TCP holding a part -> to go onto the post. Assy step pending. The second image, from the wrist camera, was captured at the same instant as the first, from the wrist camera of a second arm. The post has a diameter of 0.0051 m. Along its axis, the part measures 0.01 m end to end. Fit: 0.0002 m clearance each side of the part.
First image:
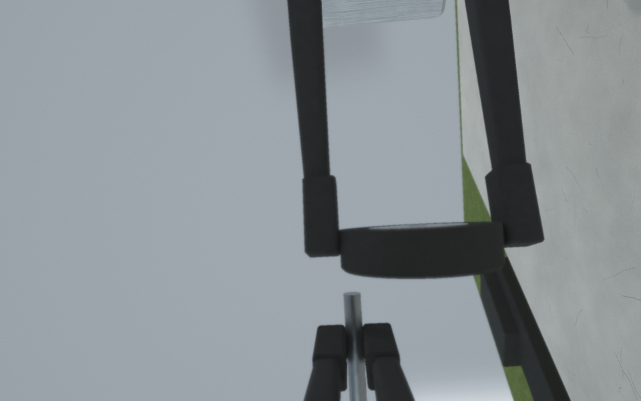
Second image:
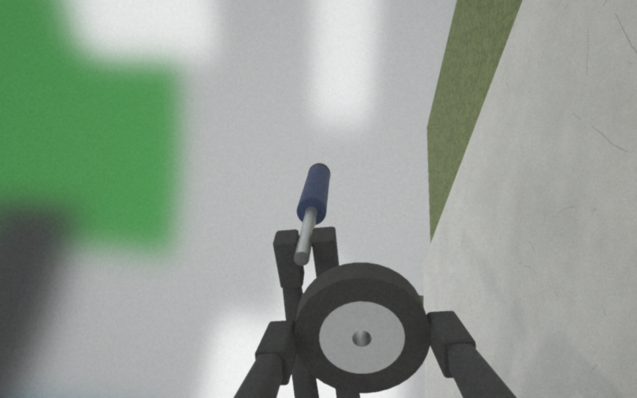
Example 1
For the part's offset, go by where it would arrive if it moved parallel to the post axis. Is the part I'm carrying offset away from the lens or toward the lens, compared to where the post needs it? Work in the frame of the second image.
It's offset away from the lens.

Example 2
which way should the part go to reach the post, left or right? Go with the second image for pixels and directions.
left

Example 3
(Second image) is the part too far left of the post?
no
